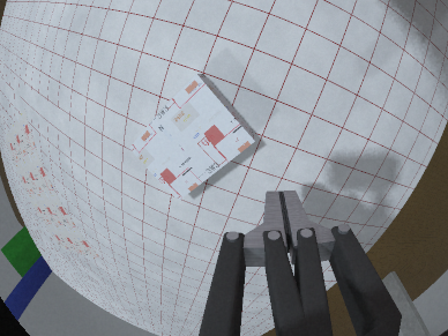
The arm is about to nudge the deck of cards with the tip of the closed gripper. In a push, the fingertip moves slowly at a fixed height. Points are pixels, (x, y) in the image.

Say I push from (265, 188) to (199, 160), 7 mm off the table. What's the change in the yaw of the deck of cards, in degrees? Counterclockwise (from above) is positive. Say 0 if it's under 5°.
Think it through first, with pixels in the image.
In the image, it goes mostly left.
The center of mass is at (187, 141).
The push's line passes below the center of mass.
Pushing left, below the center of mass, turns it clockwise.
Answer: -19
